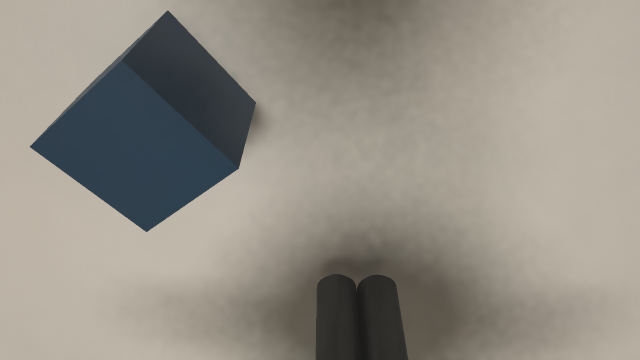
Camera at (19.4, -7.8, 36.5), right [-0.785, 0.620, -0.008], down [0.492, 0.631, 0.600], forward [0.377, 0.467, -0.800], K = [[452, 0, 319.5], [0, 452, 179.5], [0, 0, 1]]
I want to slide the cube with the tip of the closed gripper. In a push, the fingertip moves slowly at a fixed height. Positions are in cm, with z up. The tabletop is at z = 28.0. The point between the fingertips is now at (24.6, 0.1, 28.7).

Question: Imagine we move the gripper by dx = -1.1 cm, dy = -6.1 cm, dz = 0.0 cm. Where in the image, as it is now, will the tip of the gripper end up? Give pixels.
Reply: (214, 96)

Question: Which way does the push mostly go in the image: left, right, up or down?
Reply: up

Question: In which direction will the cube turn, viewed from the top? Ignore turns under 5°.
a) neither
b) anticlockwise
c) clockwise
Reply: b
